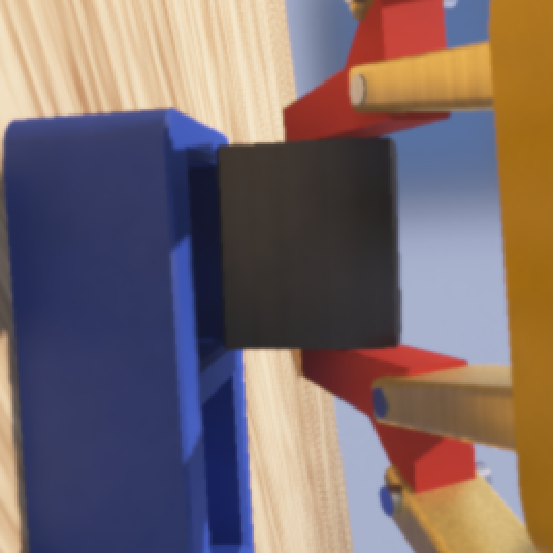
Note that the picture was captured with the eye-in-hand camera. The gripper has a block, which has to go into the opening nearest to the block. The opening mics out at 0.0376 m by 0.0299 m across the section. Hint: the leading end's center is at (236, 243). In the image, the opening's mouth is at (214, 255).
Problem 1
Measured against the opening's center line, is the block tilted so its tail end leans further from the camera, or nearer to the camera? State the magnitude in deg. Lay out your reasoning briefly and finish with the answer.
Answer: If it were straight, the block would be seen about 78° from end-on
It's seen about 76° from end-on
Its tail end leans 78 - 76 = 2° nearer to the camera, so its leading end points further from the camera
Answer: 2° nearer
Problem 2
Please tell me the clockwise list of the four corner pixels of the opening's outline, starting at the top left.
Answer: (188, 153), (226, 165), (236, 338), (201, 366)
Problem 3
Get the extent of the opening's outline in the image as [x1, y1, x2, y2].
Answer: [188, 153, 236, 366]
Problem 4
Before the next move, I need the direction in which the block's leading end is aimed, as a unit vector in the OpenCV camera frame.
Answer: [-0.99, 0.03, 0.13]
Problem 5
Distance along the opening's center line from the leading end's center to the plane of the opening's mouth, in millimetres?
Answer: 4.4 mm
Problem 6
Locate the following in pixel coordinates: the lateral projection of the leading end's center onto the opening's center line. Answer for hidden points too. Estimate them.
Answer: (236, 254)
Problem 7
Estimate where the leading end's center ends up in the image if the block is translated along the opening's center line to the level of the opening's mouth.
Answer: (214, 245)
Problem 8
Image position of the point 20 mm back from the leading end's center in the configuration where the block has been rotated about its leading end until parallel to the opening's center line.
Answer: (337, 238)
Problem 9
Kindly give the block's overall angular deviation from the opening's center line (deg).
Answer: 2
